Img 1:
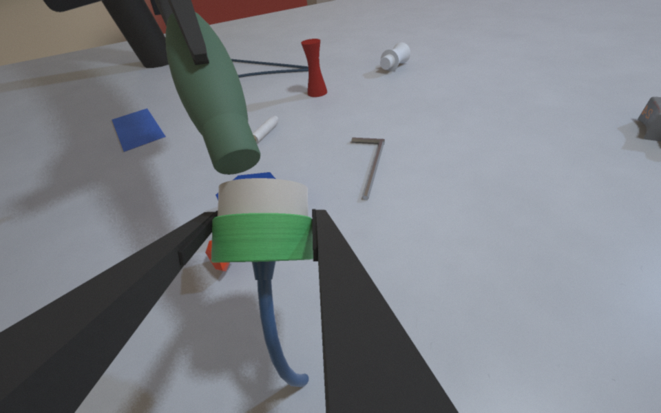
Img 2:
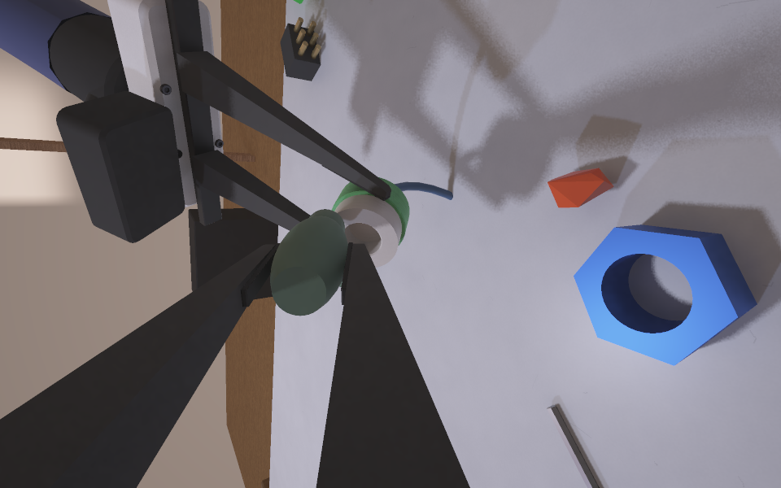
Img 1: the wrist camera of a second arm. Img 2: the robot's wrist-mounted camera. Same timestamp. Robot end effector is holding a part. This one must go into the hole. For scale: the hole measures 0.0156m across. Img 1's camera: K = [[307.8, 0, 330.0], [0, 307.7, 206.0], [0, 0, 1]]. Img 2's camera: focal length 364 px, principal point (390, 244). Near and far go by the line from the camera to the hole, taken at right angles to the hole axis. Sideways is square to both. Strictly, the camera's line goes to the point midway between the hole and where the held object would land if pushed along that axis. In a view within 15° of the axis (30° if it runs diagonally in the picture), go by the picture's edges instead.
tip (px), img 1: (238, 162)
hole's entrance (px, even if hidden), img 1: (264, 188)
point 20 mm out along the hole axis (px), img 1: (264, 132)
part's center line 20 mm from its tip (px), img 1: (218, 109)
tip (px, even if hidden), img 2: (326, 227)
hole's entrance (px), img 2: (361, 240)
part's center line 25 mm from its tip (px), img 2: (317, 248)
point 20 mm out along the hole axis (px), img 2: (348, 273)
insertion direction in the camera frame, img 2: [0.17, -0.59, 0.79]
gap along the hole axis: 5 mm
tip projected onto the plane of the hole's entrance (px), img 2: (330, 219)
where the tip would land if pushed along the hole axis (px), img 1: (238, 179)
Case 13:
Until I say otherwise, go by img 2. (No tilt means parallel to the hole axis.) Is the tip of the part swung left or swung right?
It's swung left.
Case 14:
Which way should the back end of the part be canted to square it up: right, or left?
It should be canted left.
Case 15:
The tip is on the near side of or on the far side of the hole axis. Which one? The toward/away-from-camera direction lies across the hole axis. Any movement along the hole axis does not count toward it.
near side
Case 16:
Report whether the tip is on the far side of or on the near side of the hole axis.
near side
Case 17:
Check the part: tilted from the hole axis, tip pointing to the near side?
no
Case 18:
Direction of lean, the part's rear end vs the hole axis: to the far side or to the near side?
near side
